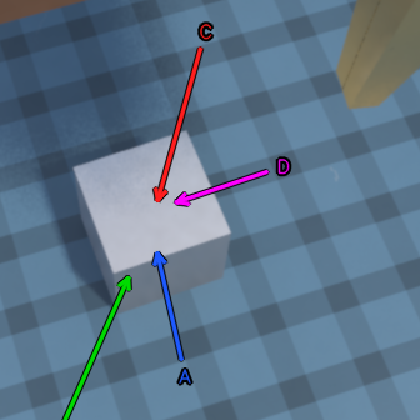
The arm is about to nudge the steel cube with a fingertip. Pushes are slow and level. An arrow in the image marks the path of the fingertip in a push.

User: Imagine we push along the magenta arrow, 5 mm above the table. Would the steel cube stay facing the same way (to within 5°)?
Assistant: No
